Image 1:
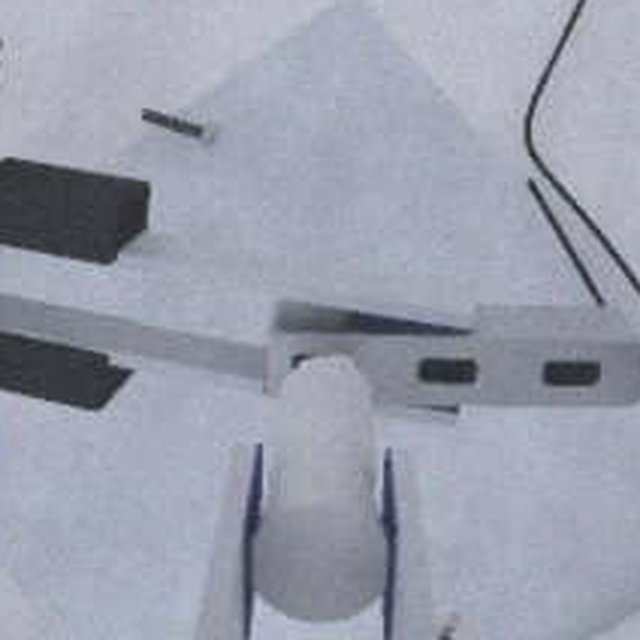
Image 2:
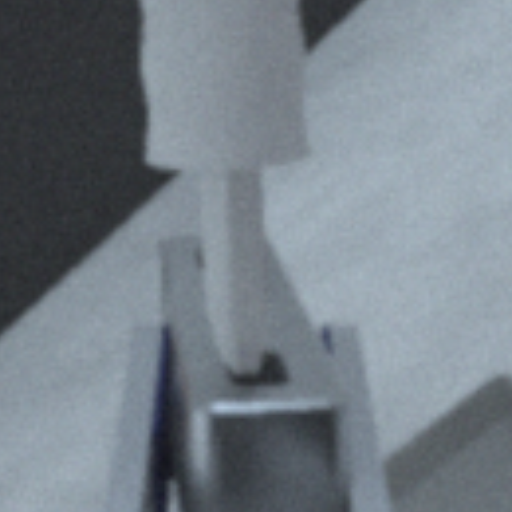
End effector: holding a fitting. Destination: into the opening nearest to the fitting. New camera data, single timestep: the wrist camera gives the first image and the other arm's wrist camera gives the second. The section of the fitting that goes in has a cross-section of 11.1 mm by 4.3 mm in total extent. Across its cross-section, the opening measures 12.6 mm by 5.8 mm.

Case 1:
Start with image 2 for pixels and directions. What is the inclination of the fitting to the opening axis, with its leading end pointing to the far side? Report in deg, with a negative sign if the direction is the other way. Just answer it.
0
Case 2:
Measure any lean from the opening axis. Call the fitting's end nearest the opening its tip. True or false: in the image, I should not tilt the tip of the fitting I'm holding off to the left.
False
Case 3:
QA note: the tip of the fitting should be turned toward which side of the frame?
Left
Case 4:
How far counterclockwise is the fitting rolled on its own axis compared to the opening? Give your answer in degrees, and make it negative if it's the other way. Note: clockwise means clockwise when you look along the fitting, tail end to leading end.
9
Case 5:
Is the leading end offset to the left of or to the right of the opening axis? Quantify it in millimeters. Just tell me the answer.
1.6 mm left
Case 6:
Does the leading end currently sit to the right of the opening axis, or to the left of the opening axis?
left
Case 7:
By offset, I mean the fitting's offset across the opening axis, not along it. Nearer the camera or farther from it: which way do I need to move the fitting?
Nearer the camera.
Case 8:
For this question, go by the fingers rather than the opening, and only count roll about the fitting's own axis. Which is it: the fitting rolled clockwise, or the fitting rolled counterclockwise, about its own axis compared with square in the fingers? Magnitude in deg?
9 degrees counterclockwise
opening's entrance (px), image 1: (321, 367)
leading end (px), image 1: (326, 361)
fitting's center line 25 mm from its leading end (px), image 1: (325, 405)
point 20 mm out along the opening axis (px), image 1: (320, 406)
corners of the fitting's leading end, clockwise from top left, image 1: (310, 357), (341, 354), (342, 365), (312, 368)
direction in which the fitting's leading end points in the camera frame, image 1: [-0.01, -0.11, 0.99]
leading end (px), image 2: (240, 364)
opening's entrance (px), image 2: (256, 368)
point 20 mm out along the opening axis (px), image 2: (252, 170)
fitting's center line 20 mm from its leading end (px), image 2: (229, 167)
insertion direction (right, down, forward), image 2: [0.02, 1.00, -0.04]
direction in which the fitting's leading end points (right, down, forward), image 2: [0.05, 1.00, -0.03]
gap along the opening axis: 0.2 mm
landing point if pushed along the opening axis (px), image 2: (240, 366)
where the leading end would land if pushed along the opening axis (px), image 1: (326, 361)
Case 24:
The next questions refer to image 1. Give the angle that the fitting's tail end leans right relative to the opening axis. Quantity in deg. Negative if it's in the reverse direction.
0
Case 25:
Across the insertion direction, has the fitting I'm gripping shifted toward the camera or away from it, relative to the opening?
It has shifted toward the camera.
